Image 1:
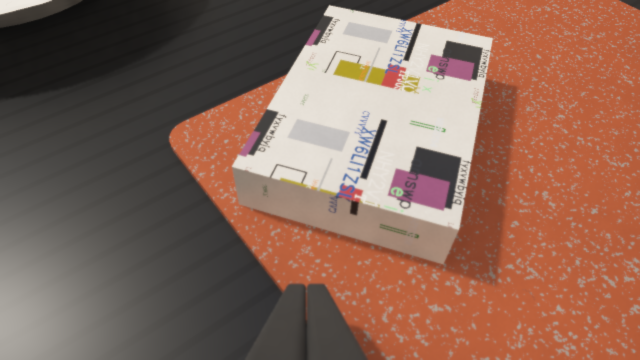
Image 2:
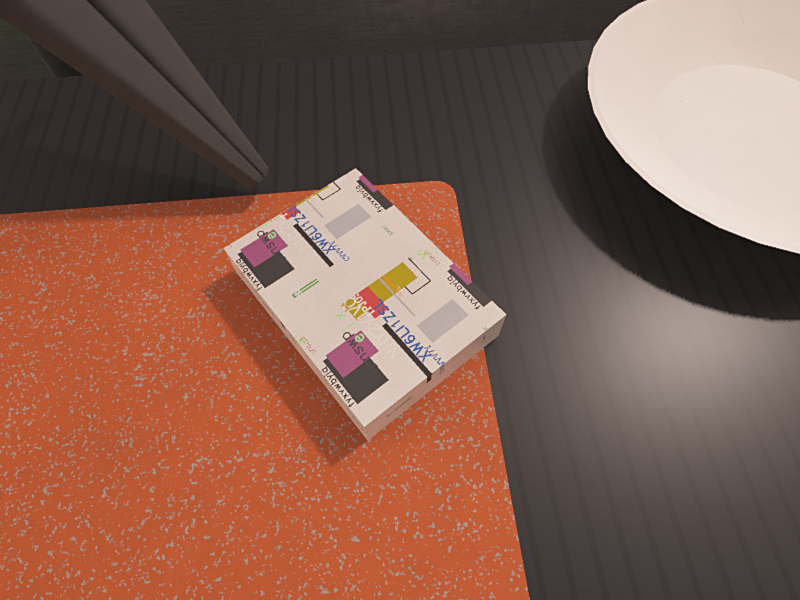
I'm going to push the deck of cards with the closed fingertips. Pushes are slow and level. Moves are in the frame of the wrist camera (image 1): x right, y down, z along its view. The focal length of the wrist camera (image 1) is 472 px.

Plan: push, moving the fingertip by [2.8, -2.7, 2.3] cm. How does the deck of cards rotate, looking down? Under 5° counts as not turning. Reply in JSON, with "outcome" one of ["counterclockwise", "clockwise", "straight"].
{"outcome": "counterclockwise"}

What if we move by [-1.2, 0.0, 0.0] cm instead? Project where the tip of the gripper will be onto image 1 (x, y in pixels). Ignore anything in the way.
[260, 302]
